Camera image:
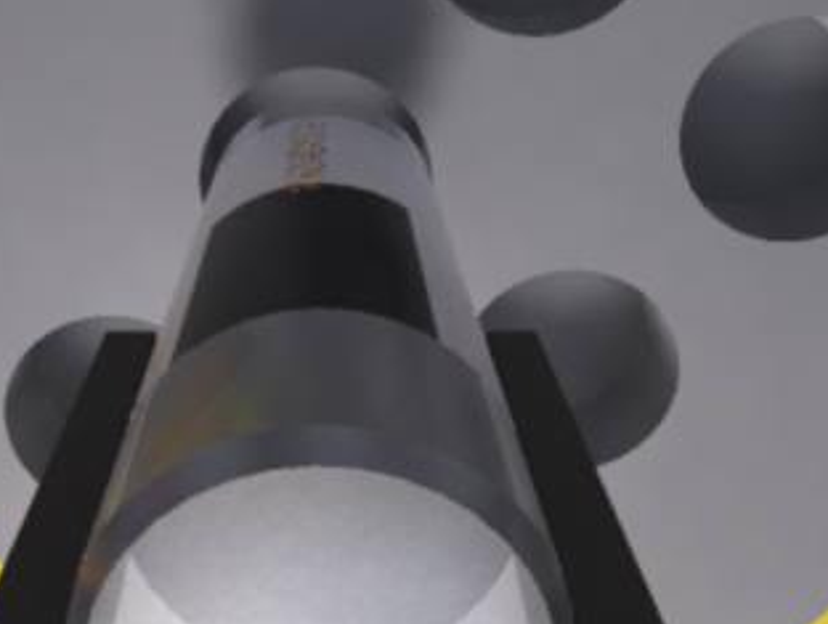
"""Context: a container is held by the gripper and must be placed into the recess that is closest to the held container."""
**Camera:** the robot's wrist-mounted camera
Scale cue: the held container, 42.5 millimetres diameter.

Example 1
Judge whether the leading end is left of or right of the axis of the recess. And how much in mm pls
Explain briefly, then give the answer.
Leading end at (322, 197), recess at (315, 180)
Gap along the axis ≈ 10.6 mm
Pushed straight in, it lands at (322, 176)
Its miss has a component of 6.2 px right
Scale that way ≈ 4.79 px/mm
Offset = 6.2 / 4.79 = 1.3 mm
Answer: Right, 1.3 mm
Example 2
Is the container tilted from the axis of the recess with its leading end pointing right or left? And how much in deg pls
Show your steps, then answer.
Leading end at (322, 197)
50 mm back along its center line: (321, 357)
If it were straight, that would be at (322, 356)
The difference has a component of 0.9 px left
At about 7.53 px/mm, that's 0.9 / 7.53 = 0.1 mm
Its rear end leans asin(0.1 / 50) = 0° that way
Answer: 0 degrees
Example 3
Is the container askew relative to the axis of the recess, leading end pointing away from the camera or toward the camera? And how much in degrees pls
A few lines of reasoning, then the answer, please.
If it were straight, the container would be seen about 24° from end-on
It's seen about 24° from end-on
Its rear end leans 24 - 24 = 0°
Answer: 0 degrees
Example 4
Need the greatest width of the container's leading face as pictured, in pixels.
197 px
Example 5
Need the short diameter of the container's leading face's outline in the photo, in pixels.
184 px
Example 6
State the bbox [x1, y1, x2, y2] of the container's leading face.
[223, 103, 420, 288]
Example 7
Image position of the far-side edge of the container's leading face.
(321, 288)
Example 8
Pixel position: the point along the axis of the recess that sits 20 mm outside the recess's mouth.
(314, 224)
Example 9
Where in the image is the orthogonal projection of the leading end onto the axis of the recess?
(315, 202)
